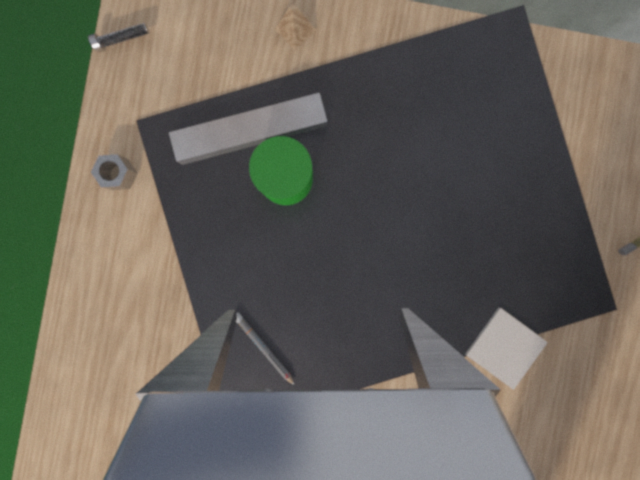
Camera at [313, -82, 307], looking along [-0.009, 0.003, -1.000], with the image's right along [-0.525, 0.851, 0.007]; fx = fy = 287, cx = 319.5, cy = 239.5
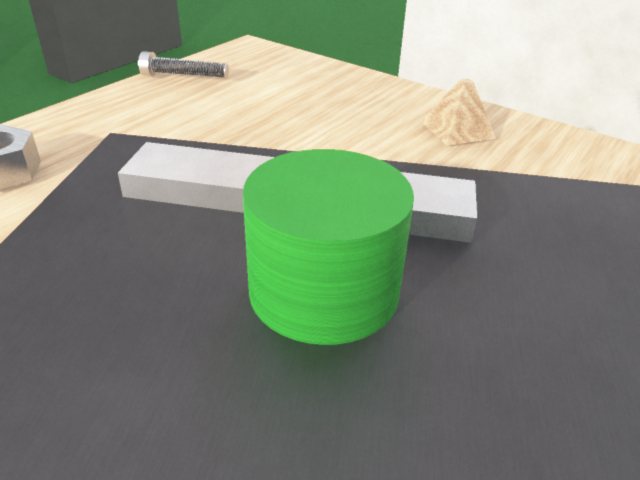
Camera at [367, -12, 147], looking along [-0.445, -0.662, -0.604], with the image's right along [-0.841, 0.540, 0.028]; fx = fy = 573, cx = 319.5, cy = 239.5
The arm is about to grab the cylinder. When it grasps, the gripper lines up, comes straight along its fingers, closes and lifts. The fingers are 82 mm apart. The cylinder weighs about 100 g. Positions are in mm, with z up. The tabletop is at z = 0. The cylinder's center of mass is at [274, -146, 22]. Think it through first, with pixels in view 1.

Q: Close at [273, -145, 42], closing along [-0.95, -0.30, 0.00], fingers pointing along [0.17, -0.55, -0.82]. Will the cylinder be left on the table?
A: Open fingertips: [271, 211] and [293, 125]
Their height above the table: 42 mm
Way in: clear.
The fingers overlap it by 5 mm from their tips.
Width at the pads: 56 mm
Once gripped, the pads press on it head-on.
Weight: about 100 g
Center of mass: [283, 173]
The pads can hold that.
Answer: No.
